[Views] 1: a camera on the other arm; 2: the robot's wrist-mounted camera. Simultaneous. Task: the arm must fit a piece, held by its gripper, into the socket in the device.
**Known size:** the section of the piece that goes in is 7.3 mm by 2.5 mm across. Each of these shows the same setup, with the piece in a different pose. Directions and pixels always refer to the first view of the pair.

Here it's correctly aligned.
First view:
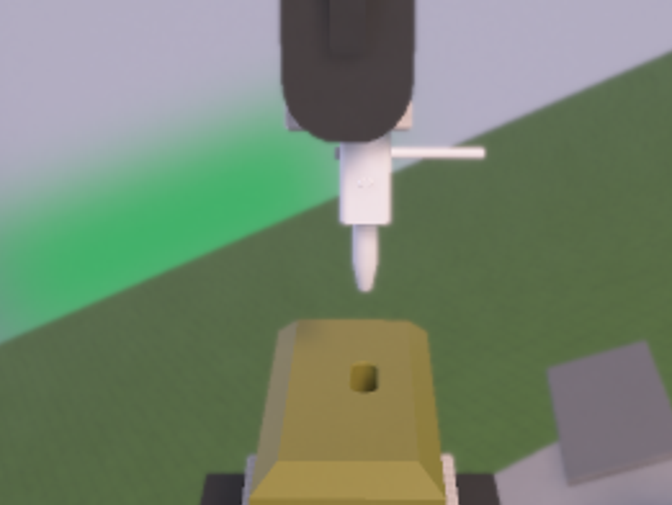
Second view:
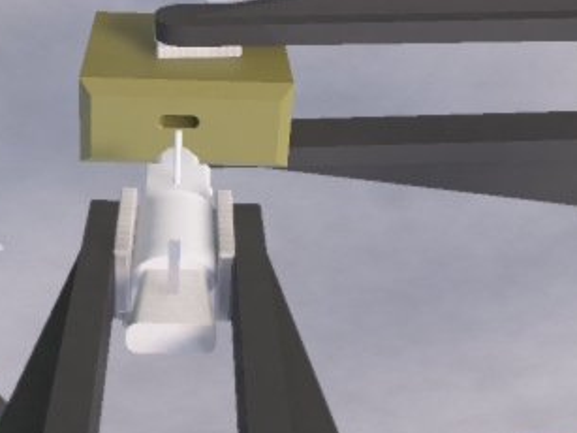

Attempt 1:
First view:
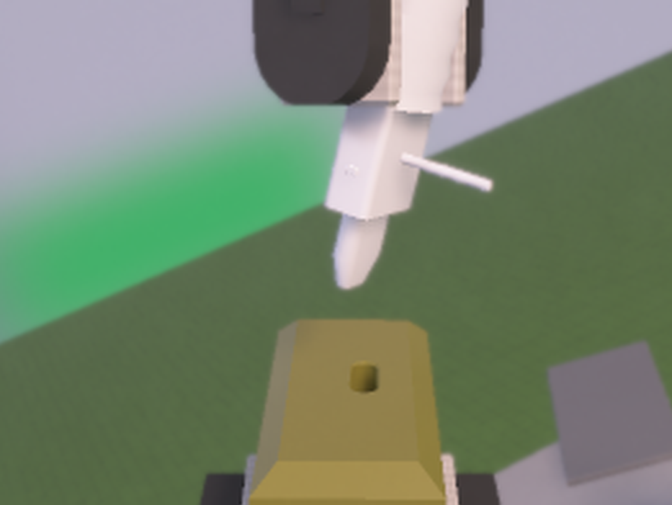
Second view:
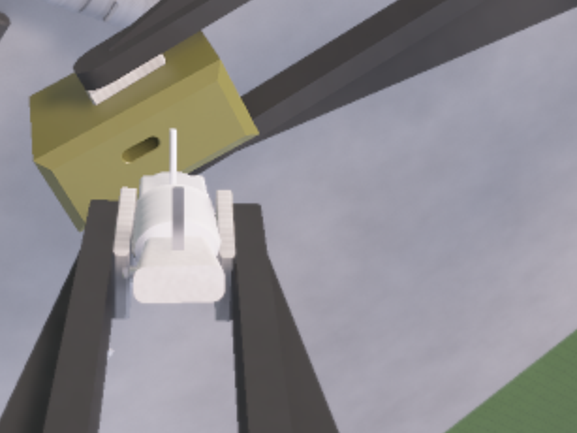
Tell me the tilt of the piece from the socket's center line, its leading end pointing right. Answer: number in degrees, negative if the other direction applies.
-13

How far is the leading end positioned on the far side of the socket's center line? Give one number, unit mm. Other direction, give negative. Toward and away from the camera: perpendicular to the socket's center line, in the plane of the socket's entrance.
-3

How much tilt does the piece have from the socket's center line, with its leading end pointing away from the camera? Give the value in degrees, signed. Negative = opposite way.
-3
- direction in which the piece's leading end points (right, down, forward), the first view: [-0.22, 0.95, 0.23]

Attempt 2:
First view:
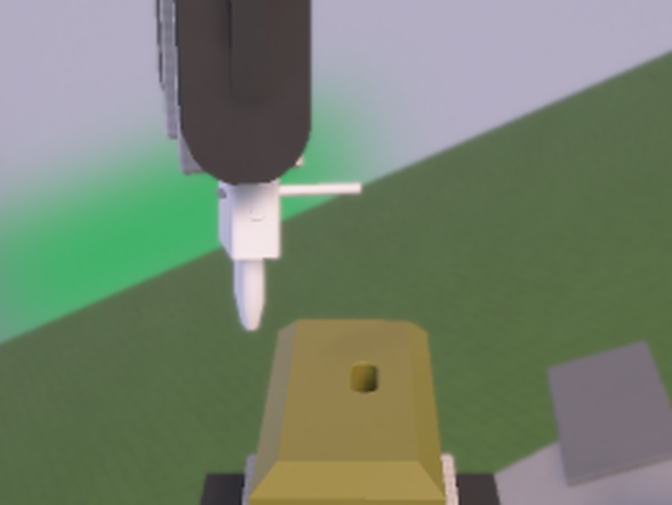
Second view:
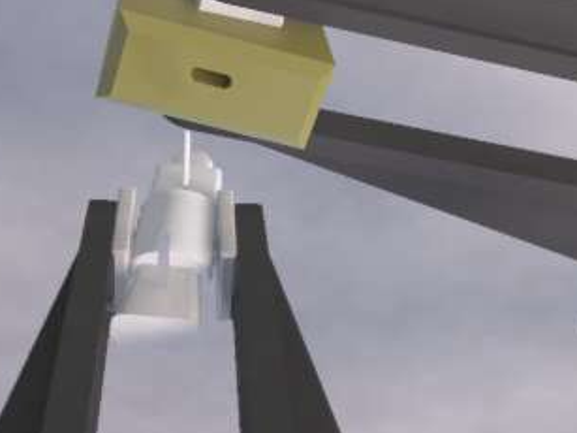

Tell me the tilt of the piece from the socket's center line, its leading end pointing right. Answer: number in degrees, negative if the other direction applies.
0

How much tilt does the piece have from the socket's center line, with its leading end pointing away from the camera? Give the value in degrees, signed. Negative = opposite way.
-6
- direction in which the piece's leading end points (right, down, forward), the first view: [0.00, 0.98, 0.18]

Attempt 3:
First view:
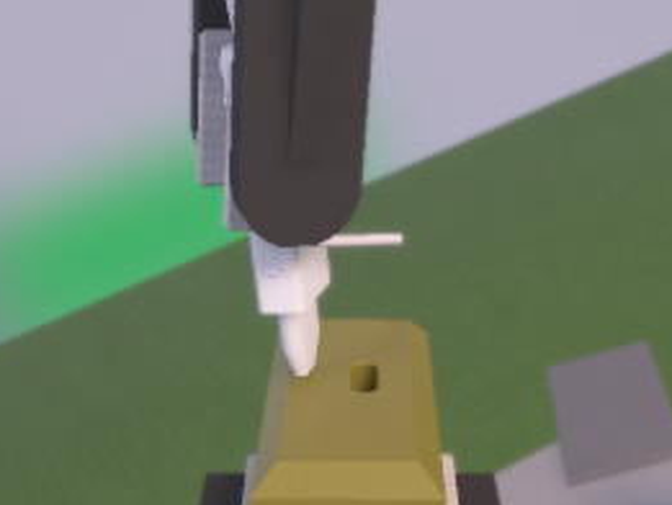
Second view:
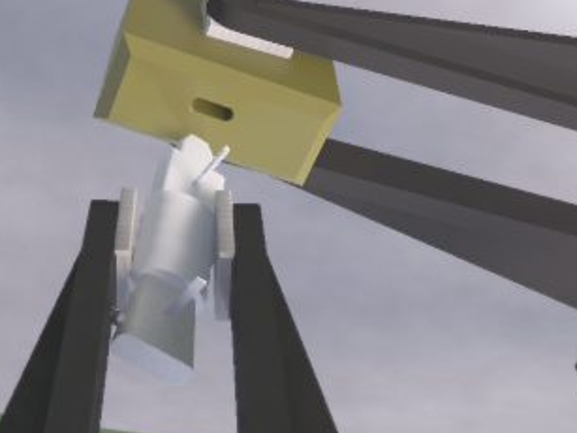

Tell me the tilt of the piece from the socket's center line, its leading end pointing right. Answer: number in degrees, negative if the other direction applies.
6

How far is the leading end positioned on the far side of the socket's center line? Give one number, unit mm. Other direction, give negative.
0

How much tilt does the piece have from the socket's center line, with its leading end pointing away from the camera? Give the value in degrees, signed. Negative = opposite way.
-3
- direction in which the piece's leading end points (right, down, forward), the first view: [0.11, 0.97, 0.23]

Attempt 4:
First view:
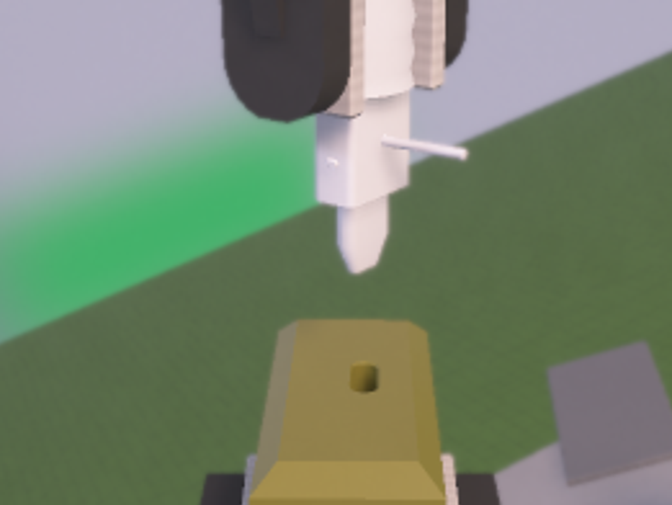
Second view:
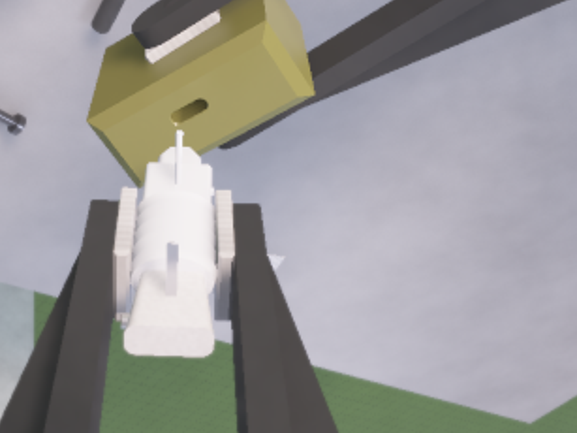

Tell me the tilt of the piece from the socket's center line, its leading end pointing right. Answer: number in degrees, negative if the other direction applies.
0

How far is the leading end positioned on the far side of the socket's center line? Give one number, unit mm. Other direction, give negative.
2

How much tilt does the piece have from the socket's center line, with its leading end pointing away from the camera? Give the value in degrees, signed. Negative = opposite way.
1
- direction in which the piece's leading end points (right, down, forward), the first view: [0.00, 0.96, 0.29]

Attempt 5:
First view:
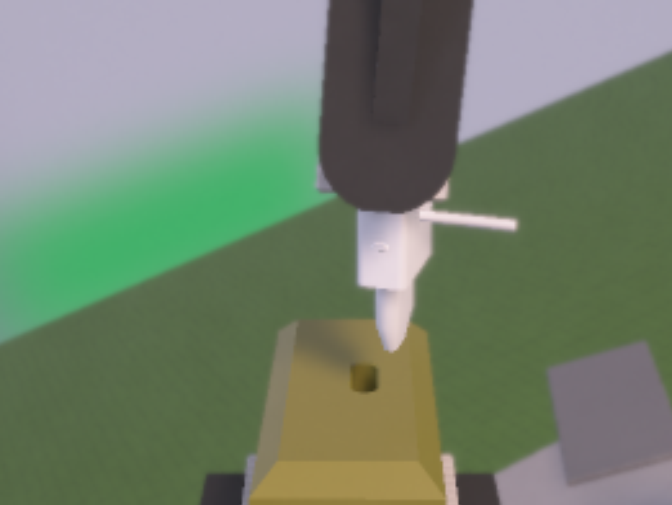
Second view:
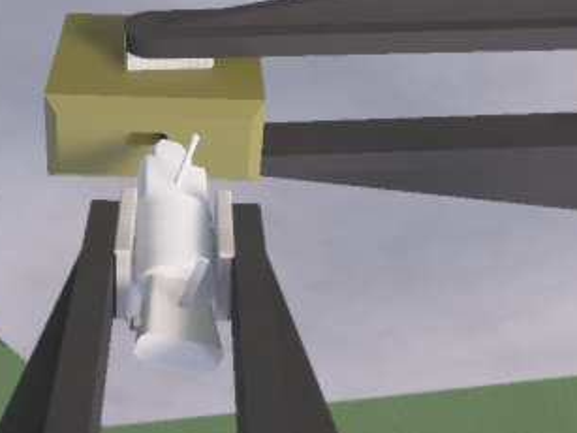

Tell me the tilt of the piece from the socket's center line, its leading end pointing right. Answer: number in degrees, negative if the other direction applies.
0

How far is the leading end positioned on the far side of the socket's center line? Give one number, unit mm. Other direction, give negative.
-4

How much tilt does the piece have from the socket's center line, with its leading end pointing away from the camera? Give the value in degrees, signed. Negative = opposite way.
3
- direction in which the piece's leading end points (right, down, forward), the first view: [0.00, 0.94, 0.33]
